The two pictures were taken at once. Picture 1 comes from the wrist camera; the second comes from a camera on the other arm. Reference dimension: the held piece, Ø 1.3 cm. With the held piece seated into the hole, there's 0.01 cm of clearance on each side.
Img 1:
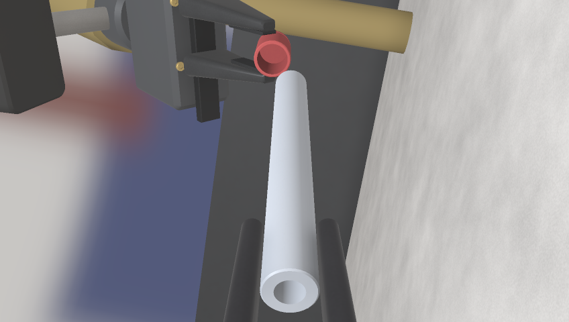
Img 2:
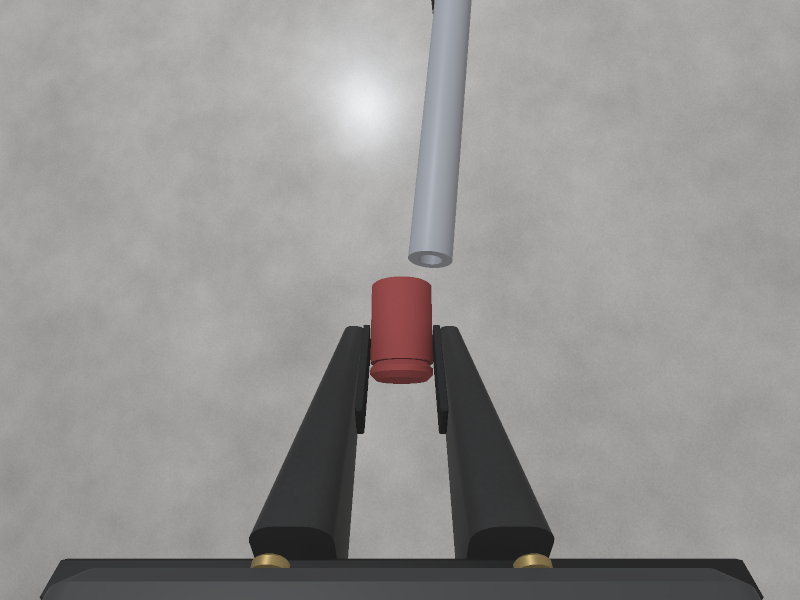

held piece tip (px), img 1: (291, 85)
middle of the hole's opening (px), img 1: (272, 59)
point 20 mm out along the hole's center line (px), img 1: (270, 71)
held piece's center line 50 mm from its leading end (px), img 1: (290, 140)
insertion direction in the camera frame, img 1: [0.00, -0.42, 0.91]
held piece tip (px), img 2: (430, 259)
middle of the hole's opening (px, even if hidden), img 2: (401, 286)
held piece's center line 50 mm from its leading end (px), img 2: (442, 115)
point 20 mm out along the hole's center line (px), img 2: (401, 218)
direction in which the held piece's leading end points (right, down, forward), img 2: [-0.10, 0.95, -0.30]
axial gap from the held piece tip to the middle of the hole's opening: 11 mm
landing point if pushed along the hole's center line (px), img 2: (430, 295)
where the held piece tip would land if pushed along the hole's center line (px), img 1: (290, 78)

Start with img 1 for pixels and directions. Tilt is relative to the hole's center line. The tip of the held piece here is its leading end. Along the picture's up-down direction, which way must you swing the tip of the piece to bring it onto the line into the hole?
Downward

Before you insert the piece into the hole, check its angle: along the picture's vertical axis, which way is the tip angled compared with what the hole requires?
Up

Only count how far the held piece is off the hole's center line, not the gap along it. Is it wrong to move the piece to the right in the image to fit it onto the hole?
Yes

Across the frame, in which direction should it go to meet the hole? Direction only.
left

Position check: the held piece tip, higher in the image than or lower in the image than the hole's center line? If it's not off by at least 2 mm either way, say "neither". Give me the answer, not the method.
lower

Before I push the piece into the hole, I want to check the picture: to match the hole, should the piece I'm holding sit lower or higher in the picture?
higher
